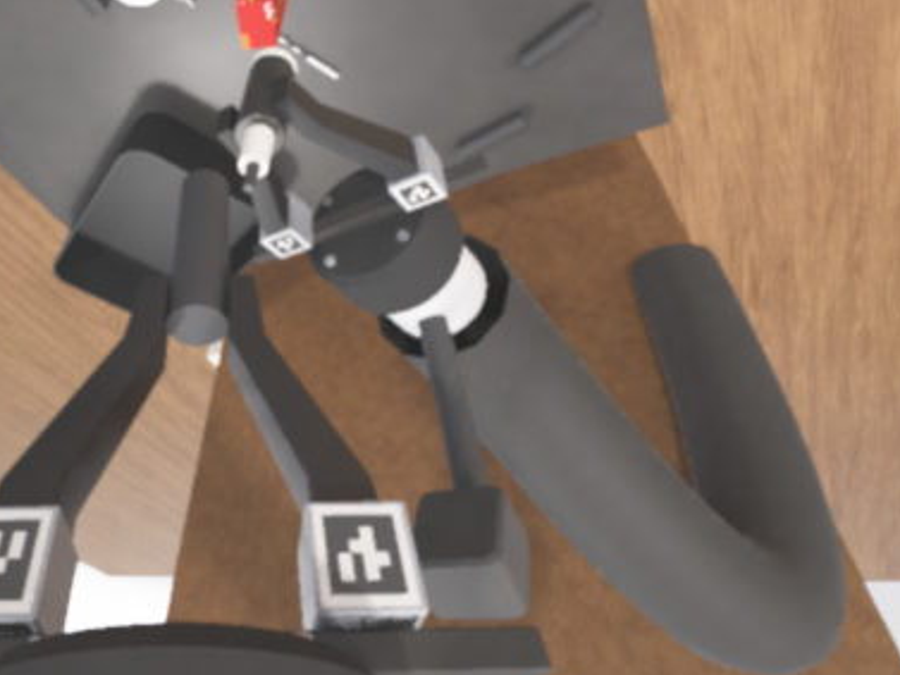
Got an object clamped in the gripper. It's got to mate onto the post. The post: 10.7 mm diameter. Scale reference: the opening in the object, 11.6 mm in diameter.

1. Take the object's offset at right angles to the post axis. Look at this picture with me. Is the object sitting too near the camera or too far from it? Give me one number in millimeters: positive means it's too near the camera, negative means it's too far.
-2.8 mm
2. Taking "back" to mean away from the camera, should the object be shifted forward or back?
forward
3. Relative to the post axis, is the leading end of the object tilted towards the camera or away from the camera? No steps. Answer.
away
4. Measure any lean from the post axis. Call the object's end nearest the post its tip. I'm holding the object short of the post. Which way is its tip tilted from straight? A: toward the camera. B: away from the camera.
B
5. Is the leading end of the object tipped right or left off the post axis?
left
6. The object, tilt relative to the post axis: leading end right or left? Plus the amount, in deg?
left, 8°
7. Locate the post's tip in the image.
(248, 188)
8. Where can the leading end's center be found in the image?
(205, 188)
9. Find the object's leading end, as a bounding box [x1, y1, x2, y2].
[181, 168, 228, 207]
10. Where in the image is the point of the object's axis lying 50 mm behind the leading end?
(198, 306)
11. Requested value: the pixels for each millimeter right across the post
3.1
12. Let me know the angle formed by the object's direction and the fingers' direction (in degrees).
0°
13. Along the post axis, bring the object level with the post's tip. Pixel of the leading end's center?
(206, 184)
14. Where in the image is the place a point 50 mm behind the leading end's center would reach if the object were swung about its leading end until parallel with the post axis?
(167, 317)
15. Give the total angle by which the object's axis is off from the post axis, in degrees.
11°
